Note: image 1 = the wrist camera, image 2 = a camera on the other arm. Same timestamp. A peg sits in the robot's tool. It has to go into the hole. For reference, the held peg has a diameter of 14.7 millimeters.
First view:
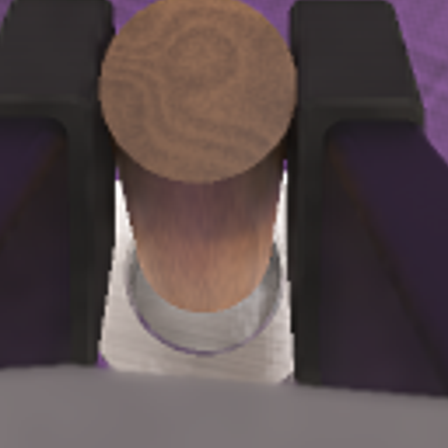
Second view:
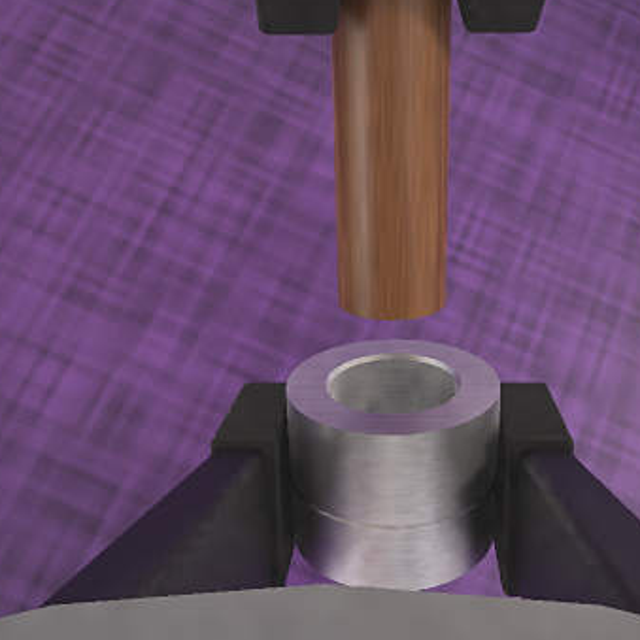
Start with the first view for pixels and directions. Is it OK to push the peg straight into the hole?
Yes. It's lined up and straight, so slide it straight in.
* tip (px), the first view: (204, 243)
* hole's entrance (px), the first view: (205, 270)
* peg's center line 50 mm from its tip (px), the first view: (199, 120)
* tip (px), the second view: (392, 300)
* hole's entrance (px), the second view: (393, 381)
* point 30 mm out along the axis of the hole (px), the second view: (392, 170)
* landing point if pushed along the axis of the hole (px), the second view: (392, 379)
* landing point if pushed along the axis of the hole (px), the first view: (205, 264)
